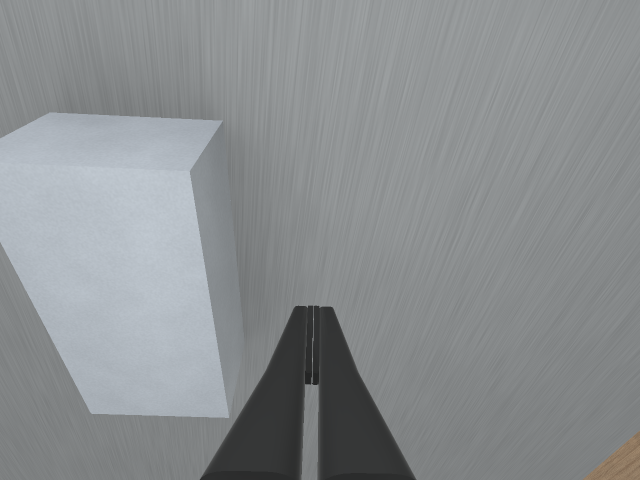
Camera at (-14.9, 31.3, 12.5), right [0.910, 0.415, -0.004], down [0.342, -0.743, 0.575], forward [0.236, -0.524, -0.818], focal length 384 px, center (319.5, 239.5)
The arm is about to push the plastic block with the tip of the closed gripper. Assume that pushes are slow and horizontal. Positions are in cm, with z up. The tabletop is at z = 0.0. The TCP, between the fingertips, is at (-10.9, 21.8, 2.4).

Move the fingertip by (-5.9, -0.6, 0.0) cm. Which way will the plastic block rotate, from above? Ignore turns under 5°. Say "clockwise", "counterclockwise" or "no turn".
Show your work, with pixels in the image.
The push goes from (313, 311) to (149, 272).
In the image, it goes mostly left.
The center of mass is at (149, 282). Projected to the push's height, it's at (145, 291).
The push's line passes above the center of mass.
Pushing left, above the center of mass, turns it counterclockwise.
Answer: counterclockwise

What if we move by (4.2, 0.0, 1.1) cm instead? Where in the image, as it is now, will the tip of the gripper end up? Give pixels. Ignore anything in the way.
(416, 366)

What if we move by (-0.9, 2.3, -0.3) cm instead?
(317, 252)

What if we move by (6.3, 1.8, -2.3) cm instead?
(463, 289)
